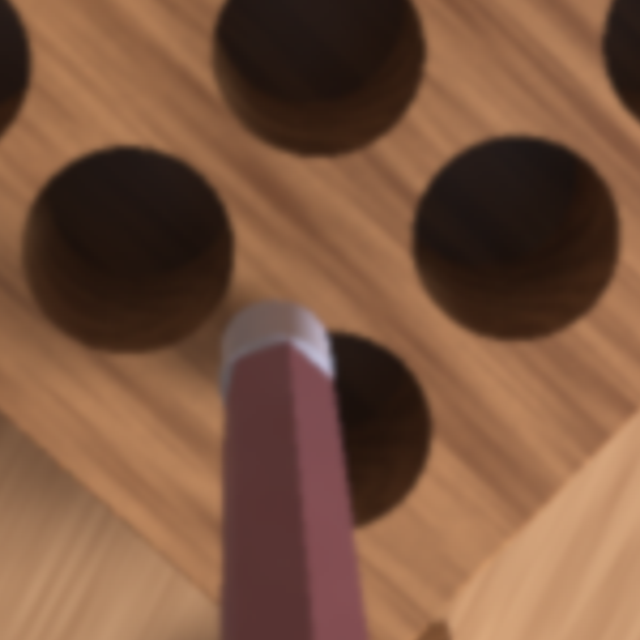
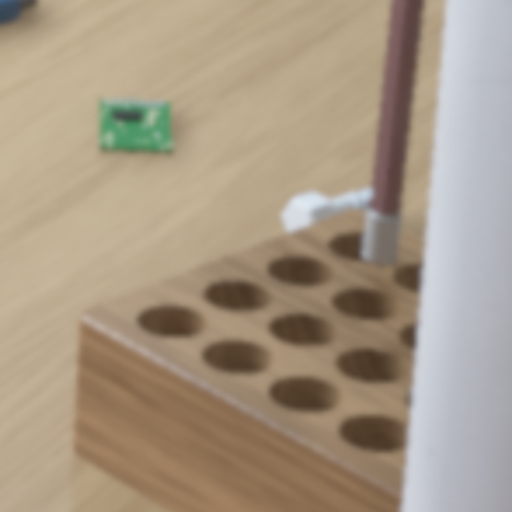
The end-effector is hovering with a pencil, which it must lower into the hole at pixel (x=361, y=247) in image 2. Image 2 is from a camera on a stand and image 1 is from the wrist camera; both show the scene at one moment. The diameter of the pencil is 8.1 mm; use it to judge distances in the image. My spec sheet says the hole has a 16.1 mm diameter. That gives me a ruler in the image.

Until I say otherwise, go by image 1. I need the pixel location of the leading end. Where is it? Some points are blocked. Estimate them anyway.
(274, 348)

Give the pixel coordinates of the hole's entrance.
(327, 432)

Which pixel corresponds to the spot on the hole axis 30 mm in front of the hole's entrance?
(343, 557)

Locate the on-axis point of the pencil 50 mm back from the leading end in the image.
(287, 559)

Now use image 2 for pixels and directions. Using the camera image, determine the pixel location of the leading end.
(379, 260)

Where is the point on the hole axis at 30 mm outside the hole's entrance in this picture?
(374, 130)

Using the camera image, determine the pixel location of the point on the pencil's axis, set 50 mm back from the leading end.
(401, 61)

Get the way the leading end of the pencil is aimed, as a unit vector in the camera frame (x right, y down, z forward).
[-0.05, 0.87, 0.50]

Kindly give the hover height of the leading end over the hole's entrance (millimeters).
0.2 mm

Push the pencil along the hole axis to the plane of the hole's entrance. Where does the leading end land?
(379, 260)

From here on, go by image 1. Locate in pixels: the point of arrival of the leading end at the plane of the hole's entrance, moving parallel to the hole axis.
(274, 348)

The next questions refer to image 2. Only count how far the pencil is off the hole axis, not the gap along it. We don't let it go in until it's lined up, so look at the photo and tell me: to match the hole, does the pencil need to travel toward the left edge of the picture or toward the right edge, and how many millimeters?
Toward the left edge, 4.4 mm

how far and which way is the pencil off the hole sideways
4.4 mm right

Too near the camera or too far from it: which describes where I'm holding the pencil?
Too near the camera.

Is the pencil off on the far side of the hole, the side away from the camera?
No
